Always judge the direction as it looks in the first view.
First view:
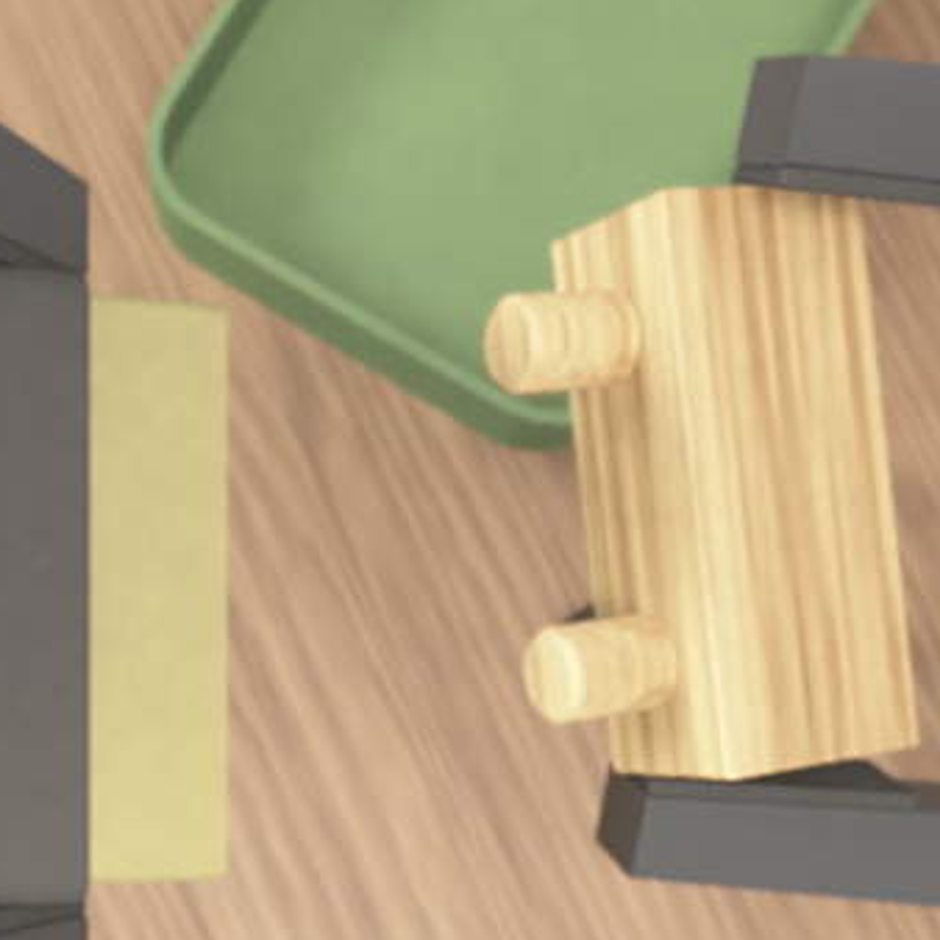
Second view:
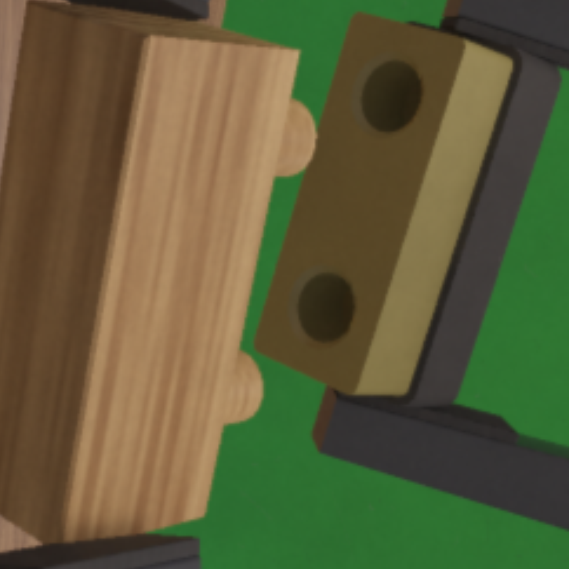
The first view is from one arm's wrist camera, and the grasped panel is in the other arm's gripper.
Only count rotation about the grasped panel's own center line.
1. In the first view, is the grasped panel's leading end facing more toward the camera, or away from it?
toward

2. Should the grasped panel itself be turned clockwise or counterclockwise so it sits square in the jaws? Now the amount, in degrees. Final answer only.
20° clockwise

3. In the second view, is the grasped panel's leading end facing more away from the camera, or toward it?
away
